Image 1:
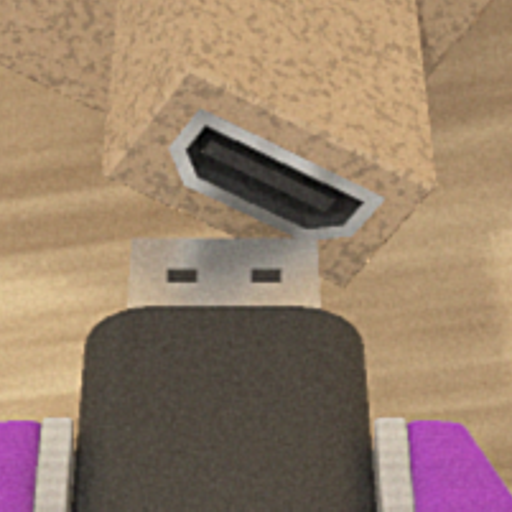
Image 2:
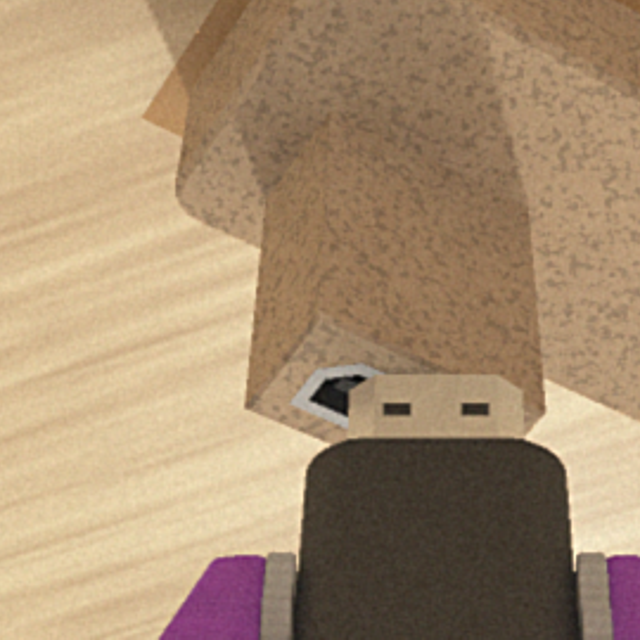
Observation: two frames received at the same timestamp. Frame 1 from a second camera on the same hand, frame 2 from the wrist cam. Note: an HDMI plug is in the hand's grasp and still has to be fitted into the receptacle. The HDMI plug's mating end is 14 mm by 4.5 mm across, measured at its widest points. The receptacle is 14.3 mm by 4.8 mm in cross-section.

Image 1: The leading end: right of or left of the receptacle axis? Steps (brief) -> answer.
Leading end at [224, 257], receptacle at [269, 183]
Gap along the axis ≈ 2.7 mm
Pushed straight in, it lands at [224, 232]
Its miss has a component of 44.3 px left
Scale that way ≈ 13.05 px/mm
Offset = 44.3 / 13.05 = 3.4 mm
So: left
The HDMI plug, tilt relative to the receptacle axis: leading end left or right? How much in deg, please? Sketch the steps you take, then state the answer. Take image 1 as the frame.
Leading end at [224, 257]
20 mm back along its center line: [224, 465]
If it were straight, that would be at [220, 464]
The difference has a component of 3.7 px right
At about 14.76 px/mm, that's 3.7 / 14.76 = 0.3 mm
Its rear end leans asin(0.3 / 20) = 1° that way, so its leading end points left
So: left, 1°
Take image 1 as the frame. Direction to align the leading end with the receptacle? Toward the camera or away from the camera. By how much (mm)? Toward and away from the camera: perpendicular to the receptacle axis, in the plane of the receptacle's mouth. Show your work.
Image 1: leading end at [224, 257], receptacle at [269, 183]
Image 2: leading end at [436, 392], receptacle at [395, 414]
Let g be the gap along the axis, d the offset away from image 1's camera, and s the offset to the right in image 1
s ≈ -3.4 mm
In image 1 it looks 5.5 mm out along the axis: 0.66 g + 0.75 d + 0.01 s = 5.5
In image 2 it looks -1.7 mm out along the axis: 0.7 g - 0.71 d + 0.01 s = -1.7
Solving: g = 2.7 mm, d = 5.0 mm
So: toward, 5.0 mm
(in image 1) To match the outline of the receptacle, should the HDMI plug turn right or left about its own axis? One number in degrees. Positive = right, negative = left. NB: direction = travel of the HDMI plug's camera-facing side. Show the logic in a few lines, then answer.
Across its leading end, its midline runs from [132, 257] to [315, 257]
Matched to the receptacle, that would run from [145, 221] to [301, 292]
So it's rolled about 32° left
So: 32
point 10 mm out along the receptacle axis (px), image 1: [270, 277]
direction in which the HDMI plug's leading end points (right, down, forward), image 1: [0.00, -0.56, 0.83]
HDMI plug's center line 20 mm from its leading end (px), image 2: [436, 586]
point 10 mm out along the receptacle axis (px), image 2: [394, 503]
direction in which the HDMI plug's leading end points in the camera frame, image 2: [0.00, -0.56, 0.83]
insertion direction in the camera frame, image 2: [-0.01, -0.56, 0.83]
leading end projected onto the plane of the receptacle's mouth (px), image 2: [435, 369]
